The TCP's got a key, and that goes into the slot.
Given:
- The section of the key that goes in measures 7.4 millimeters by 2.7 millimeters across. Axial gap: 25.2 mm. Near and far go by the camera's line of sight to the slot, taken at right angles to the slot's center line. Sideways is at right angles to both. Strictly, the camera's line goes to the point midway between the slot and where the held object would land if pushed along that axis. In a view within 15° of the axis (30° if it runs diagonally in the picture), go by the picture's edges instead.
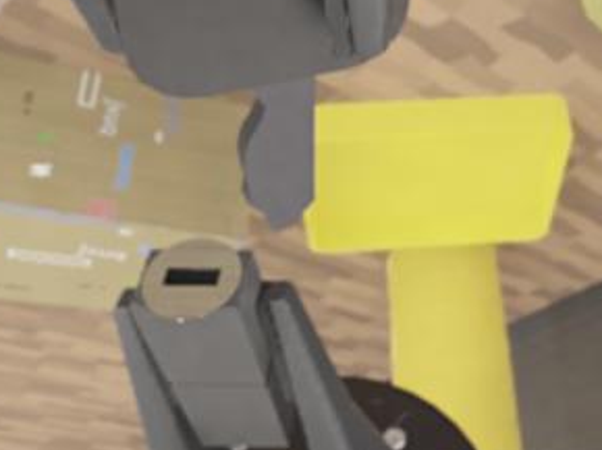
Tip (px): (279, 220)
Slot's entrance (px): (192, 277)
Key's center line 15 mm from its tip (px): (274, 111)
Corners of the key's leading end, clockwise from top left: (265, 215), (285, 209), (293, 226), (272, 231)
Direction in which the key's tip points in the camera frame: [-0.11, 0.78, 0.62]
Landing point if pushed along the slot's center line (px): (311, 339)
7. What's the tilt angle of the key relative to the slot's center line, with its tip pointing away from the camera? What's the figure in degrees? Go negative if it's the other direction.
-4
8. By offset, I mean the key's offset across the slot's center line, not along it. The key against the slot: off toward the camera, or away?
toward the camera
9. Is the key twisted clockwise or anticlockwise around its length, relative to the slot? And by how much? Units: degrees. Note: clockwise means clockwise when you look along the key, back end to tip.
28 degrees anticlockwise
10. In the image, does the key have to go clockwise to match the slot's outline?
Yes.
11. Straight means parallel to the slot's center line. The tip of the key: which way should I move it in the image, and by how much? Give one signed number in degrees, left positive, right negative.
-9°
